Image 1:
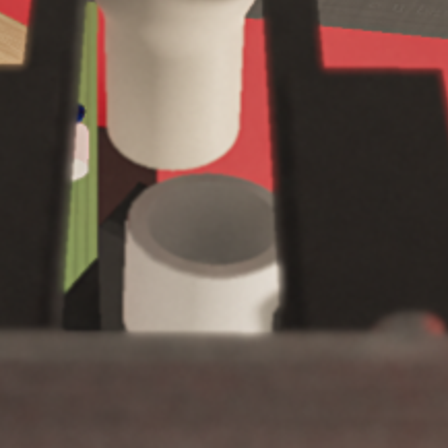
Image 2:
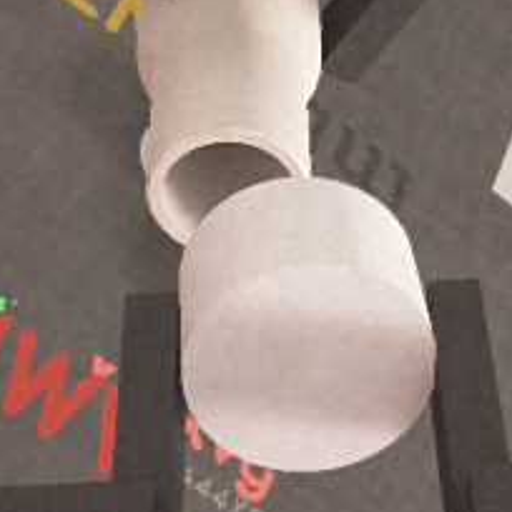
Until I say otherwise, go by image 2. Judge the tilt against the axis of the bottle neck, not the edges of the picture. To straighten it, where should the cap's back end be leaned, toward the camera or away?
It should be leaned away from the camera.

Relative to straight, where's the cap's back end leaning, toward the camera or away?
It's leaning toward the camera.

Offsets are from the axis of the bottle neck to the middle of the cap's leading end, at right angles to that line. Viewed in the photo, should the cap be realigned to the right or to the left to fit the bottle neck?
Left

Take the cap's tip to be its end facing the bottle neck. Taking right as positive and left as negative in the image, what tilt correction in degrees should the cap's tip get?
3°

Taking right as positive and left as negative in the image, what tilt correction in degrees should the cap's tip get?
3°

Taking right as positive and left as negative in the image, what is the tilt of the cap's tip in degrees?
-3°

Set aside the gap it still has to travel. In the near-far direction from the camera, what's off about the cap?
It's too near the camera.
